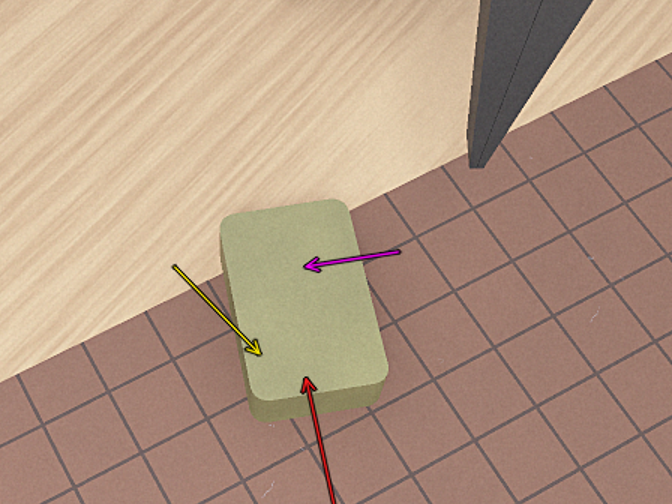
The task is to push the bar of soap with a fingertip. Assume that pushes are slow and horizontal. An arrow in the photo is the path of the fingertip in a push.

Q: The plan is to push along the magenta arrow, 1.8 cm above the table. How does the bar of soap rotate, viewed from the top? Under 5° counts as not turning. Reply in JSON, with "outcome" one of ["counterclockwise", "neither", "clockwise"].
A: {"outcome": "counterclockwise"}
